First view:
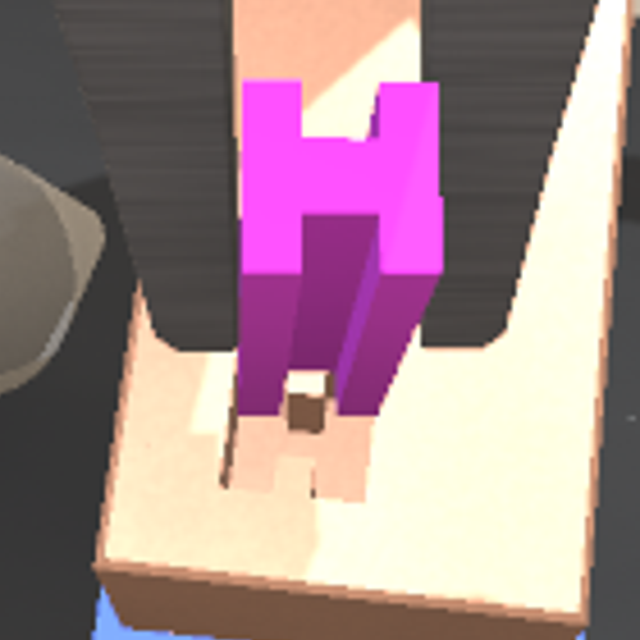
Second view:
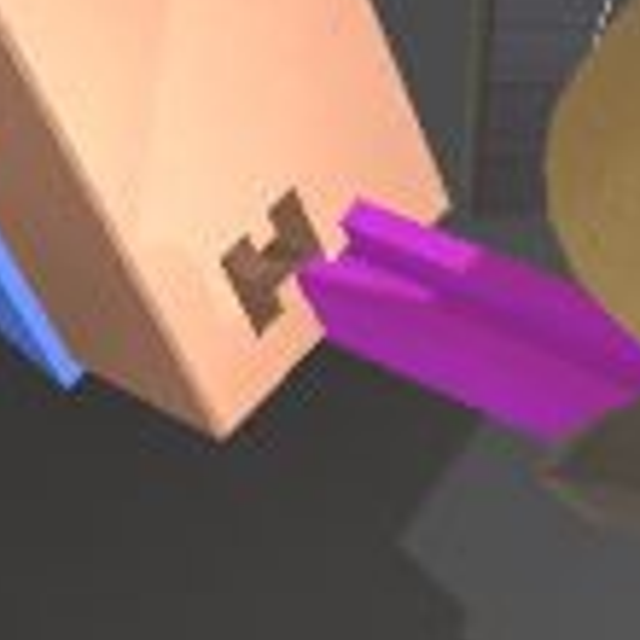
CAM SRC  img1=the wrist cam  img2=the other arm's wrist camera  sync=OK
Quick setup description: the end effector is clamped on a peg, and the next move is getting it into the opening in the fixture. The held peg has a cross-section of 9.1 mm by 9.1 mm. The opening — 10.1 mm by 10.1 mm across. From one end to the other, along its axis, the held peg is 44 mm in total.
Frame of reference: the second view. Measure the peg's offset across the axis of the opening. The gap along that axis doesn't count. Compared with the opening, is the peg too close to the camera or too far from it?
Too close
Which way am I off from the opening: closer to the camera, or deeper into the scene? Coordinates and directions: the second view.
Closer to the camera.
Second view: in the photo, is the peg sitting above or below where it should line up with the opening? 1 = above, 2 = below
1
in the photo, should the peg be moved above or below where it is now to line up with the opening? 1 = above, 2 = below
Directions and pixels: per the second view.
2
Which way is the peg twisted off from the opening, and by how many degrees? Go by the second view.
Counterclockwise, 7°
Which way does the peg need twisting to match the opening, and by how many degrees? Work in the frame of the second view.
Clockwise, 7°
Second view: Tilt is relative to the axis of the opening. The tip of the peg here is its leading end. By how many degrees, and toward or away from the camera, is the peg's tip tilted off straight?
7 degrees, toward the camera.
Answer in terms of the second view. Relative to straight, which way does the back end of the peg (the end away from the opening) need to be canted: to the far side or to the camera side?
Camera side
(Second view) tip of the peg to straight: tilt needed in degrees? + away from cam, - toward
+7°
